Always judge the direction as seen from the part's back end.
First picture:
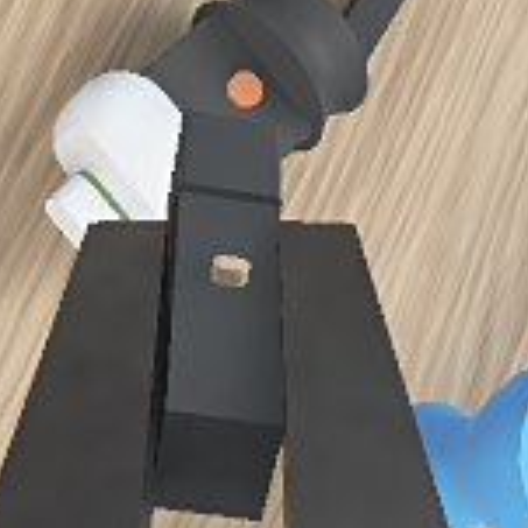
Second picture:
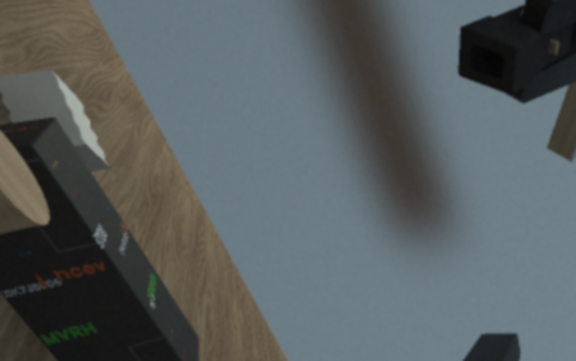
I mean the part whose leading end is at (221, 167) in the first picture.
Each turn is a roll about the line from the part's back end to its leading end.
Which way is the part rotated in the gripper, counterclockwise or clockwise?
clockwise

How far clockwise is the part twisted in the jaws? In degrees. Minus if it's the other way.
10
